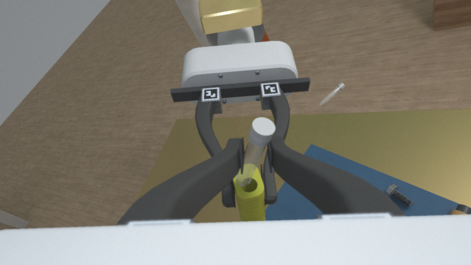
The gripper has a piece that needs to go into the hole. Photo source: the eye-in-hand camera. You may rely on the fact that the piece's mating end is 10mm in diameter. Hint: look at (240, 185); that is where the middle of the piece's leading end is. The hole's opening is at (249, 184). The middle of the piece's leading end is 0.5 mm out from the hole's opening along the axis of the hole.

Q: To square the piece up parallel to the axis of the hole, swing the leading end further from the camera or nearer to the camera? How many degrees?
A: nearer, 6°
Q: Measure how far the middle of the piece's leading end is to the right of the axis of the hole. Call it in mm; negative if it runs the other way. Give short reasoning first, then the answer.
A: Leading end at (240, 185), hole at (249, 184)
Gap along the axis ≈ 0.5 mm
Pushed straight in, it lands at (240, 185)
Its miss has a component of 8.2 px to the left
Scale that way ≈ 1.47 px/mm
Offset = 8.2 / 1.47 = 5.6 mm
Final answer: -5.6
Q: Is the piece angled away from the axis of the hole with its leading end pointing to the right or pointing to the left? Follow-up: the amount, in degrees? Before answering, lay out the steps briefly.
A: Leading end at (240, 185)
50 mm back along its center line: (258, 141)
If it were straight, that would be at (233, 134)
The difference has a component of 23.7 px to the right
At about 1.83 px/mm, that's 23.7 / 1.83 = 13.0 mm
Its rear end leans asin(13.0 / 50) = 15° that way, so its leading end points to the left
Final answer: left, 15°
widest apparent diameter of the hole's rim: 17 px
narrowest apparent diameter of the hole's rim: 14 px
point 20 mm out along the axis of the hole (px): (247, 167)
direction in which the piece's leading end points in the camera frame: [-0.18, 0.62, 0.76]
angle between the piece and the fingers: 54°
